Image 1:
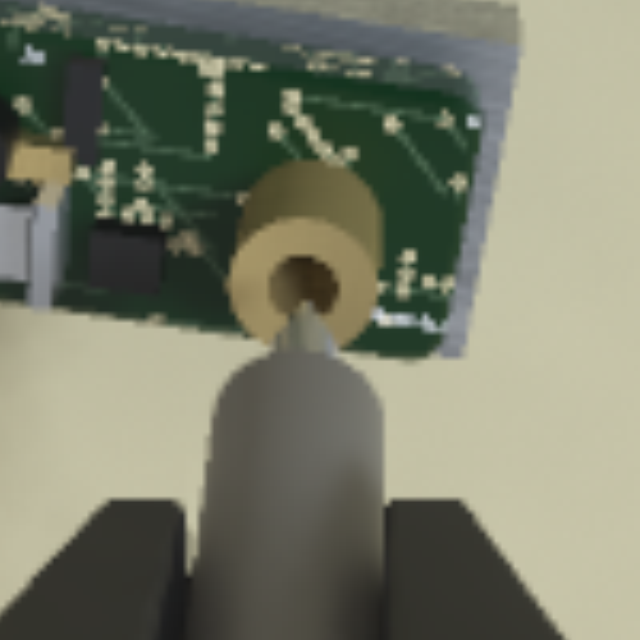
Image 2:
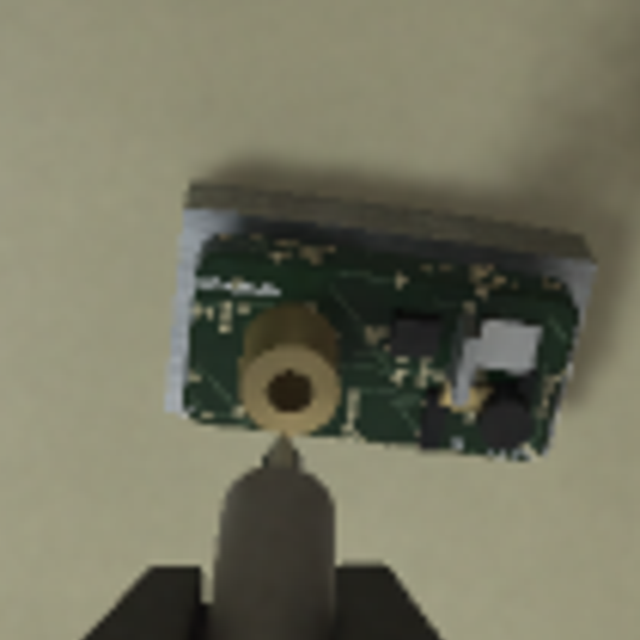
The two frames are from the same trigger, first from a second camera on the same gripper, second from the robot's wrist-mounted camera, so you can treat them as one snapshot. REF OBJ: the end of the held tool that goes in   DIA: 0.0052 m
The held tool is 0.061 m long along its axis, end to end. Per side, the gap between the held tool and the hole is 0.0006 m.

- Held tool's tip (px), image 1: [306, 304]
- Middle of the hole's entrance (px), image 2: [290, 392]
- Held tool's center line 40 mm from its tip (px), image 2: [271, 615]
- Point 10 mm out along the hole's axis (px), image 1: [295, 339]
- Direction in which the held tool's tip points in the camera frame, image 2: [0.00, -0.60, 0.80]
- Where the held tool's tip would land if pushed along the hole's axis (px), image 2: [284, 406]
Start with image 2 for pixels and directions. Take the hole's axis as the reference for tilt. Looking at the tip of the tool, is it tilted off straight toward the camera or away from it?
Away
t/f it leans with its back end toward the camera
true
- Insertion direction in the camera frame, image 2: [-0.03, -0.63, 0.78]
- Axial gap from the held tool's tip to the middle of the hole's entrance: 8 mm
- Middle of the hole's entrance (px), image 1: [303, 288]
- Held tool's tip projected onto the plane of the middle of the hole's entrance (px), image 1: [311, 266]
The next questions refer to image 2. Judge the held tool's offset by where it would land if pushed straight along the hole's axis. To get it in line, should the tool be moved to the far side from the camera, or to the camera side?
To the camera side, 2 mm.
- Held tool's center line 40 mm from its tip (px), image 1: [289, 575]
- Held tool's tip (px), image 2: [284, 435]
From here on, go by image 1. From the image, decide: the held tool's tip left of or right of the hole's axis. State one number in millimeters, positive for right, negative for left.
0
